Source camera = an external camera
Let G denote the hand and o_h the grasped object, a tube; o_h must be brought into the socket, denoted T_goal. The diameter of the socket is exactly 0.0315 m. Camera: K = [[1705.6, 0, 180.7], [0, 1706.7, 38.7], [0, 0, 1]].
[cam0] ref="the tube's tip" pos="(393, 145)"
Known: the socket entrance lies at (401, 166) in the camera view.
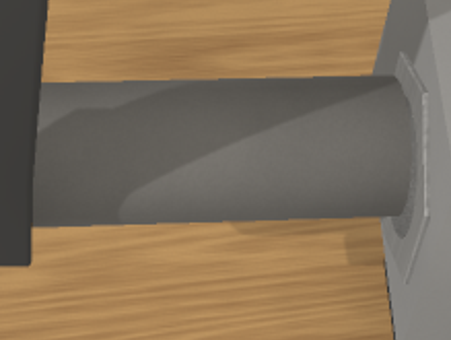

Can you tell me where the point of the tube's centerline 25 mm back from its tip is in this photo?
(282, 148)

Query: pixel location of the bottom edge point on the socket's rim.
(400, 238)

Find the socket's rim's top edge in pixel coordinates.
(402, 94)

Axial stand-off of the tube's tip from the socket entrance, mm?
1.0 mm

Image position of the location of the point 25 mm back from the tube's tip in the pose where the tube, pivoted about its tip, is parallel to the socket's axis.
(281, 143)

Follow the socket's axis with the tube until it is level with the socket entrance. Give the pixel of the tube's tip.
(398, 145)

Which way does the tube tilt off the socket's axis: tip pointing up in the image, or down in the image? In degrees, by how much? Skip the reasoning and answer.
3° up

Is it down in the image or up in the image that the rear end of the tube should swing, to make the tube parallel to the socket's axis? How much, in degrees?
3° up

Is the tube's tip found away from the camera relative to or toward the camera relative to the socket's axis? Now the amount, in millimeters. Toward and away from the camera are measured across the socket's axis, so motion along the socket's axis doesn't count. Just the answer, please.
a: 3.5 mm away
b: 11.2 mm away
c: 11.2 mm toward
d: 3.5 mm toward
a

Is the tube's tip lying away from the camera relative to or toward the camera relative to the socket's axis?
away

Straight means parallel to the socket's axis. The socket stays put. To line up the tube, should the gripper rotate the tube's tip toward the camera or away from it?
Rotate the tip 2° toward the camera.

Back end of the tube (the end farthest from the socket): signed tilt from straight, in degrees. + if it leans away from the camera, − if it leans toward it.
-2°
